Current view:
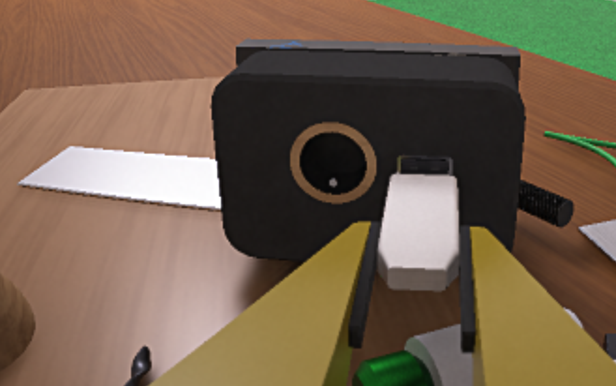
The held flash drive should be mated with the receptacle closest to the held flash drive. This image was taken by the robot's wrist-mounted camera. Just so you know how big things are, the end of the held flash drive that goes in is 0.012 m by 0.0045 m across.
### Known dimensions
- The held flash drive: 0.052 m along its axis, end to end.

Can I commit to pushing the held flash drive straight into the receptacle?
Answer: Yes. It's lined up and straight, so slide it straight in.
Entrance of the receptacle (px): x=424, y=167
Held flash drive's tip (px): x=424, y=167
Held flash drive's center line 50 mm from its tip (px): x=417, y=273
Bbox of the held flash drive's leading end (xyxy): [401, 158, 448, 176]
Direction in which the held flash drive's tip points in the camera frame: [0.03, -0.32, 0.95]
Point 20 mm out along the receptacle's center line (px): x=421, y=202
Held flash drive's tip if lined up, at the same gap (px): x=424, y=168
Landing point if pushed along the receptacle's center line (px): x=424, y=167
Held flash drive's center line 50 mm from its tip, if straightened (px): x=416, y=273
